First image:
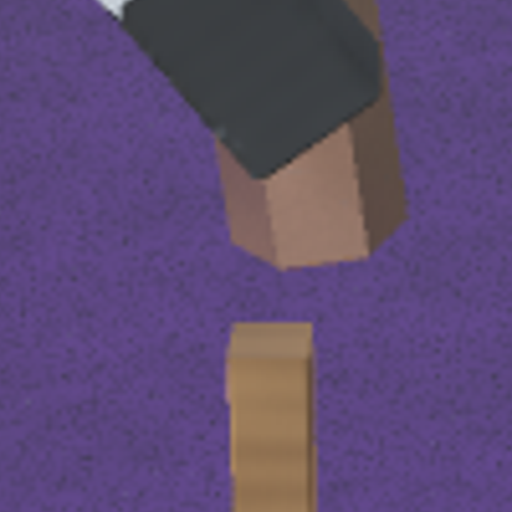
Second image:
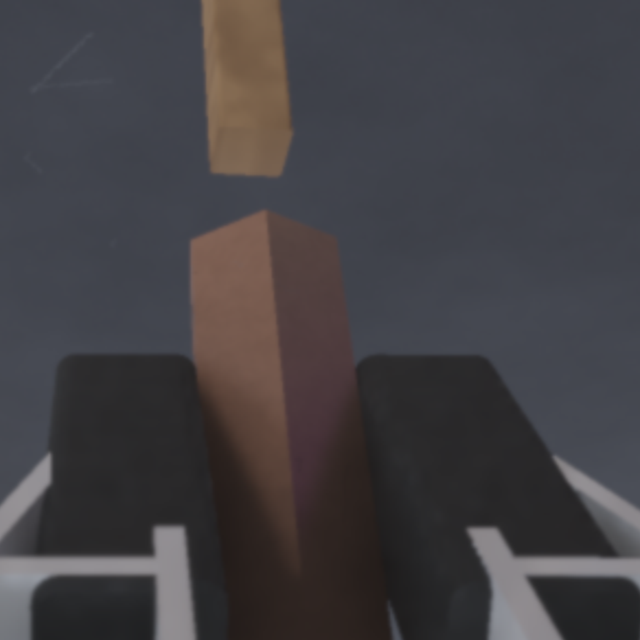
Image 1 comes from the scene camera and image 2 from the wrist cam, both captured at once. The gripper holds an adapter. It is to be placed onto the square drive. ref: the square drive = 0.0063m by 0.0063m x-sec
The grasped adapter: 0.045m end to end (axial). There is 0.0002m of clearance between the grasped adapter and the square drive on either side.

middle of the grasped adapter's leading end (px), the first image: [320, 232]
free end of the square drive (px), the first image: [270, 340]
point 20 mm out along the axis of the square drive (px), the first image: [263, 107]
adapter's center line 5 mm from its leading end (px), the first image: [311, 175]
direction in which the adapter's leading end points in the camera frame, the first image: [0.09, 0.87, 0.49]
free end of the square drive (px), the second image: [250, 152]
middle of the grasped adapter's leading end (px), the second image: [261, 263]
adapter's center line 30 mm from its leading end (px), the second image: [290, 580]
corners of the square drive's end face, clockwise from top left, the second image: [219, 126], [293, 130], [280, 176], [209, 172]
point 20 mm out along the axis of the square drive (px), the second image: [264, 349]
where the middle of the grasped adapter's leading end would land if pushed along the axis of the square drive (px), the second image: [255, 181]
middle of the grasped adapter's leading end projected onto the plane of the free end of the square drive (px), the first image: [323, 334]

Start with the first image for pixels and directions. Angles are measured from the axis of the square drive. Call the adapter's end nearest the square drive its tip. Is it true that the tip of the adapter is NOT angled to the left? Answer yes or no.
yes

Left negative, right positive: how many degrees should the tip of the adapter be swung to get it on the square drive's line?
-7°

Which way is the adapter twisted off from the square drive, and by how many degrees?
Counterclockwise, 7°

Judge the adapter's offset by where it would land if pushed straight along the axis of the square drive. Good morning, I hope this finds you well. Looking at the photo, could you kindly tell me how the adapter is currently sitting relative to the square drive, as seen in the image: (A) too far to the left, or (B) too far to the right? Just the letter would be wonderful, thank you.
B

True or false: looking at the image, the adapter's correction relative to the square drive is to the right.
False

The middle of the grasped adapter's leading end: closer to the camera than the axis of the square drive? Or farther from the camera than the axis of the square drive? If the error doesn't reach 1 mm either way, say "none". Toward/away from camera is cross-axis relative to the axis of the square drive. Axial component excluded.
none
